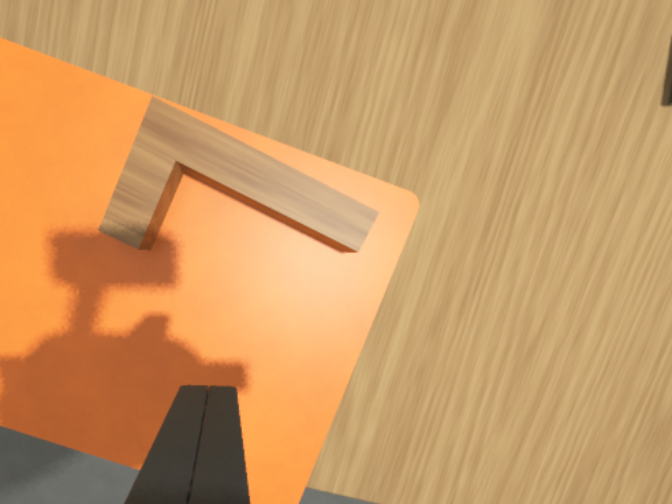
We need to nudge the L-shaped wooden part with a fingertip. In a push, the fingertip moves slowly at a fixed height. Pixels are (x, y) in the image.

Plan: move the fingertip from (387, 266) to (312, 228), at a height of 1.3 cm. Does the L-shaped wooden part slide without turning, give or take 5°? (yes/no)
yes
